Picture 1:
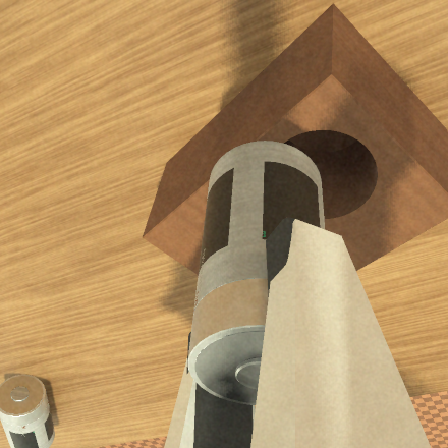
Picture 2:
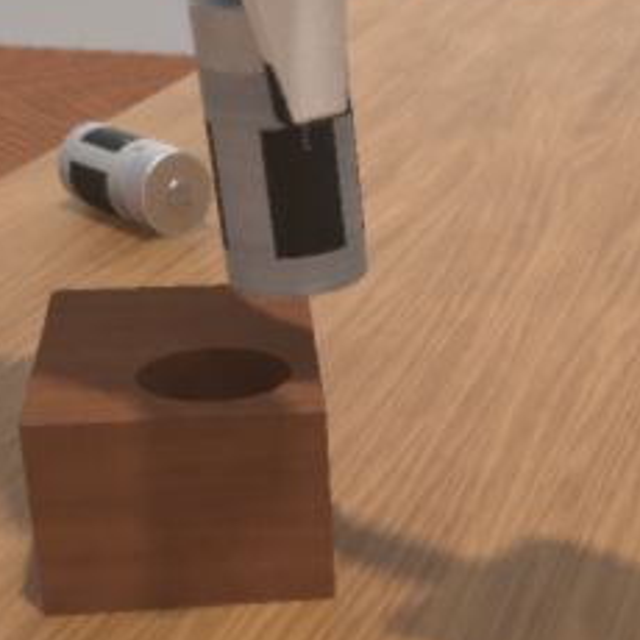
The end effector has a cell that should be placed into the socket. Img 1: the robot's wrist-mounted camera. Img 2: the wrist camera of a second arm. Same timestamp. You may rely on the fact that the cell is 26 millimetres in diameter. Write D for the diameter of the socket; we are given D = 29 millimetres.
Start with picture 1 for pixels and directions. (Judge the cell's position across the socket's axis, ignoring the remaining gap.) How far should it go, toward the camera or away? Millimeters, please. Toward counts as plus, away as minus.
-10 mm
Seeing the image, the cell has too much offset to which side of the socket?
The left
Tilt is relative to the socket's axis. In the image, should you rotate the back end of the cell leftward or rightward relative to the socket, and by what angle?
Leftward, 4°
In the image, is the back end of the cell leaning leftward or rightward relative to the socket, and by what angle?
Rightward, 4°
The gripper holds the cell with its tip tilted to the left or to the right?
The tip is tilted to the left.
